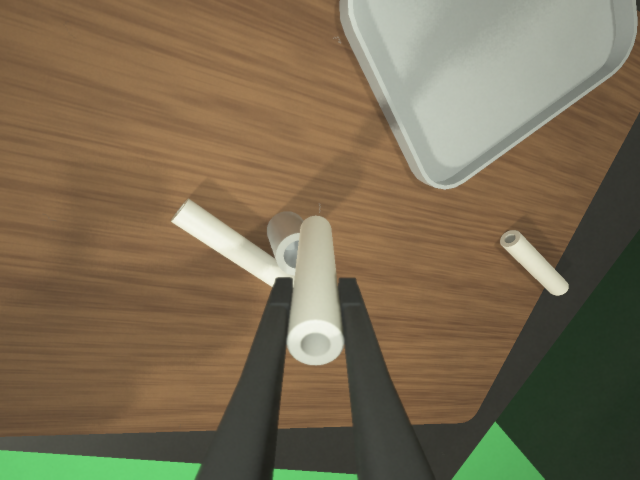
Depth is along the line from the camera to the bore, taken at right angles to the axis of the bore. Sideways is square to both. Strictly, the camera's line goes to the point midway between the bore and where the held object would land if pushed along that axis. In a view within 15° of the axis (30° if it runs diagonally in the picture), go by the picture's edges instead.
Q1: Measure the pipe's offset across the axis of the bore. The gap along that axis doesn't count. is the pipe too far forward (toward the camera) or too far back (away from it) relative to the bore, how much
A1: too far forward, 10 mm
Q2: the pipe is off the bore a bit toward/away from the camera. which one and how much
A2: toward, 10 mm
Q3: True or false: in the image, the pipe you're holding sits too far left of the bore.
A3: False
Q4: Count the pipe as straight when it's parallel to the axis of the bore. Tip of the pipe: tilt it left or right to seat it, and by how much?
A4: Left by 13.6°
